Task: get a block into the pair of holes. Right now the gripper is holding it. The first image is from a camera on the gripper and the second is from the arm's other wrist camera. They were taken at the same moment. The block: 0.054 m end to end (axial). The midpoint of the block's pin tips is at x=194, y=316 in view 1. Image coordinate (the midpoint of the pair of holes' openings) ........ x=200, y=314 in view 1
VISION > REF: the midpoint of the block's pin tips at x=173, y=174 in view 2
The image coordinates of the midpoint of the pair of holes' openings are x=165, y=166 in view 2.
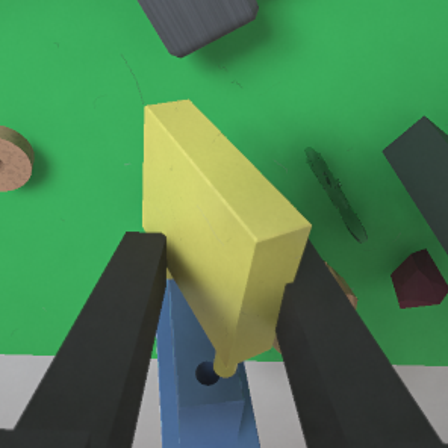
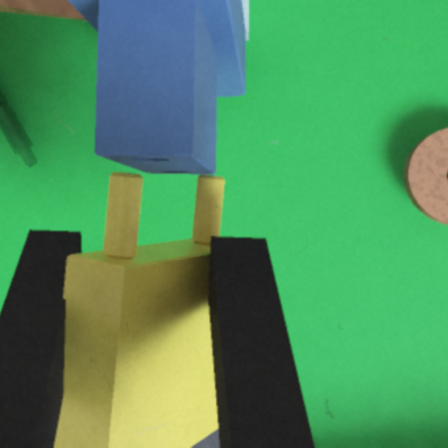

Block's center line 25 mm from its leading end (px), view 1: x=202, y=253
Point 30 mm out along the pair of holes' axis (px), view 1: x=202, y=246
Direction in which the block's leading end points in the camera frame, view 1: [-0.10, 0.78, 0.62]
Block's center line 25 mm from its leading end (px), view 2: x=161, y=301
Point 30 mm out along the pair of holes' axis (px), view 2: x=162, y=320
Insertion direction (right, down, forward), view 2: [0.03, -0.99, 0.11]
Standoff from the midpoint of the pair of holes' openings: 2 mm
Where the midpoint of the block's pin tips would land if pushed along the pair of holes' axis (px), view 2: x=173, y=166
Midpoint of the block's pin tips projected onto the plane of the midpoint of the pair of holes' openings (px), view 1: x=194, y=319

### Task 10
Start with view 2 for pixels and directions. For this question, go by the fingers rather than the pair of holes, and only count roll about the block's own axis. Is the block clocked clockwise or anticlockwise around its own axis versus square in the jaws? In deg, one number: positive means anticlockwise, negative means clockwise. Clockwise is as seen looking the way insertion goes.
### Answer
29

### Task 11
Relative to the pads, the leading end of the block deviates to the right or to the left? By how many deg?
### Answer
4° right

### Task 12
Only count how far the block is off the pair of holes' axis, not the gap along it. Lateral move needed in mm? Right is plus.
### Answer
-2 mm

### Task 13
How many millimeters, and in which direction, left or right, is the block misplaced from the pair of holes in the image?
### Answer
2 mm, right

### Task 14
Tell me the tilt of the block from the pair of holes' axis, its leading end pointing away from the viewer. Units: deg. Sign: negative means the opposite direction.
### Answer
-5

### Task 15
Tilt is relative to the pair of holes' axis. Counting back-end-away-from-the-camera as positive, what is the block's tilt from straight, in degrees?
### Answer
5 degrees

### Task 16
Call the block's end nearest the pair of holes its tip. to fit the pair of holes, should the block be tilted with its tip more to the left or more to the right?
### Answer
left

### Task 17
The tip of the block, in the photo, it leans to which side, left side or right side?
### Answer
right

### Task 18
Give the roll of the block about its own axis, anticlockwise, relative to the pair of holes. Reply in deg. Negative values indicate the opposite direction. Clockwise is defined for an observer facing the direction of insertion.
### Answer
20

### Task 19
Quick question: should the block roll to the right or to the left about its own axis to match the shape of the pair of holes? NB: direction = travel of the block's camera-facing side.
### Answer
Right

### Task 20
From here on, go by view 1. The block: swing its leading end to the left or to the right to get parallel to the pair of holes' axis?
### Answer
Right

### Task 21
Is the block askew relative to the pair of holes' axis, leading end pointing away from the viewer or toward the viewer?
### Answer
Toward

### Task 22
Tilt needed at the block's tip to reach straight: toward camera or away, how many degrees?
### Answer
Away, 5°
